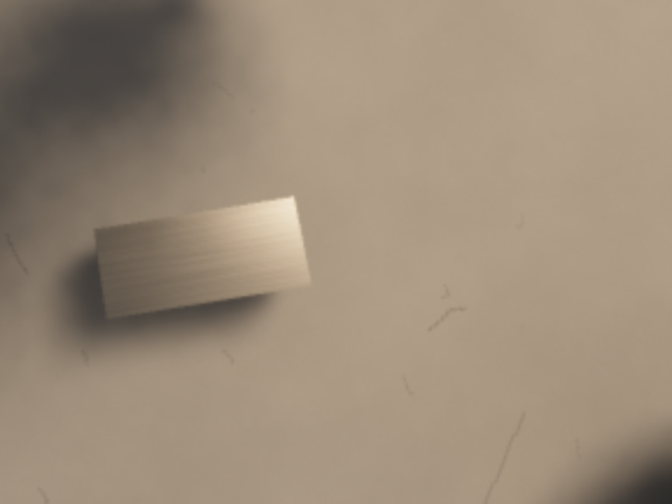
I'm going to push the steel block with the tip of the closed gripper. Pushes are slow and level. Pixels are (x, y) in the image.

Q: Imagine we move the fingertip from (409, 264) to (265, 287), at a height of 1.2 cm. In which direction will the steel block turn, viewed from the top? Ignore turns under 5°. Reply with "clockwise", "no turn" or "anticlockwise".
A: clockwise
